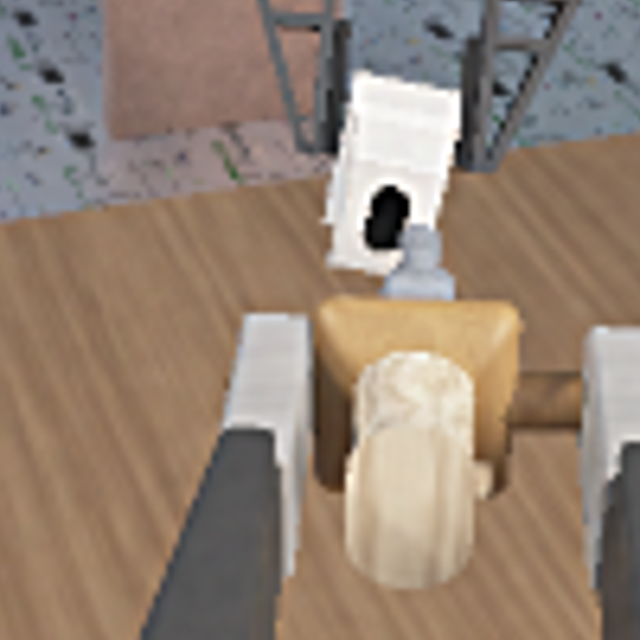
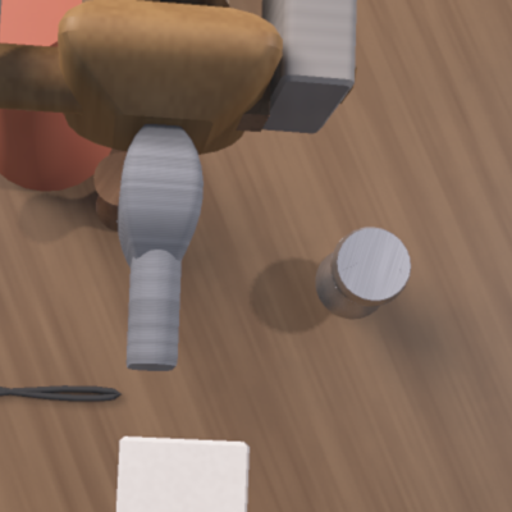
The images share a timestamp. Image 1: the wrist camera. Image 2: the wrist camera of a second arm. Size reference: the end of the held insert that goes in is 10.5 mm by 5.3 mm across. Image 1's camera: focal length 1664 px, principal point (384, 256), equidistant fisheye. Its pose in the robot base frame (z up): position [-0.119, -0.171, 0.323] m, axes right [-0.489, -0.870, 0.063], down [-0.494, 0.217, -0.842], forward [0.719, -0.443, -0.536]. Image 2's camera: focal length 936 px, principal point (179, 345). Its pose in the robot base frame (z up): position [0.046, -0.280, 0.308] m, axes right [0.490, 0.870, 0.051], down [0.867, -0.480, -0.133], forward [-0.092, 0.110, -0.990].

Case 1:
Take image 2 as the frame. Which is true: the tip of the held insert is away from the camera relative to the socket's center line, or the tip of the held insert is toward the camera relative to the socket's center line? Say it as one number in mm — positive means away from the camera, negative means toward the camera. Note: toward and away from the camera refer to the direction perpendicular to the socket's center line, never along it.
0.4

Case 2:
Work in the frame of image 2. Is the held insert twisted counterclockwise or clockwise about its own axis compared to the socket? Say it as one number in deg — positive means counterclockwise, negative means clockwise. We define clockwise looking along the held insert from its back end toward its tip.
10.5

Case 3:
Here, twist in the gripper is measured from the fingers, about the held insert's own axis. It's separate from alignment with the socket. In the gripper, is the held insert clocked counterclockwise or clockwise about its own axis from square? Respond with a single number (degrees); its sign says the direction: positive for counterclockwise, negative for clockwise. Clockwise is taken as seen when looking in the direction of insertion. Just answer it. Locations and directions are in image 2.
0.0

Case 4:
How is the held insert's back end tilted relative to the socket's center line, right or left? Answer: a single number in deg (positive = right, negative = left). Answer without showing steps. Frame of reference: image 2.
-0.4
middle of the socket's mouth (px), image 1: (387, 220)
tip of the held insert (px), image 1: (419, 255)
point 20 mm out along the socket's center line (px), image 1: (380, 298)
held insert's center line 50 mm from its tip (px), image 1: (411, 495)
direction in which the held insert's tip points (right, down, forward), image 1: [0.04, -0.51, 0.86]
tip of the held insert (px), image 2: (151, 367)
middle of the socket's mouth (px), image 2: (190, 440)
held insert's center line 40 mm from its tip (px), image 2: (165, 19)
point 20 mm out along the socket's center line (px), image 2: (198, 259)
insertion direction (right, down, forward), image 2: [-0.05, 0.99, -0.11]
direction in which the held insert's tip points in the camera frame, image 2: [-0.04, 0.99, -0.11]
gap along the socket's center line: 7.8 mm
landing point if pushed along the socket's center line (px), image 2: (147, 438)
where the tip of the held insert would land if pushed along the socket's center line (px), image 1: (420, 226)
